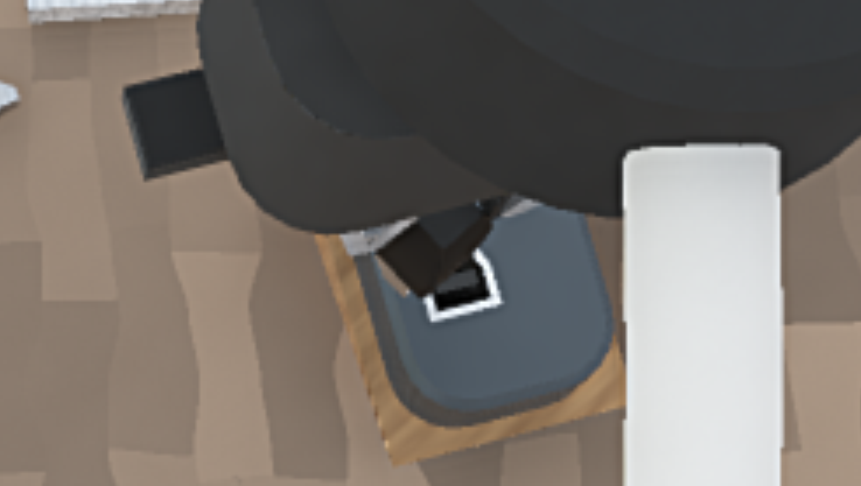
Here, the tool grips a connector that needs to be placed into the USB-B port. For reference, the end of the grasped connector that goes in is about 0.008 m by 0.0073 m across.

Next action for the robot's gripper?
Roll the connector 27° clockwise, as seen from its back end. Shift the connector 9.1 mm right. Then push it straight in.
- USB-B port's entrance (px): [457, 280]
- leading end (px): [406, 261]
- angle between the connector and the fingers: 0°
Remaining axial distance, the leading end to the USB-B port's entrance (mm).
Hard to tell from nearly end-on: roughly 0 to 35 mm. A look from the side would settle it.
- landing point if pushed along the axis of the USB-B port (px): [395, 278]
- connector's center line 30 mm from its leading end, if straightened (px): [437, 214]
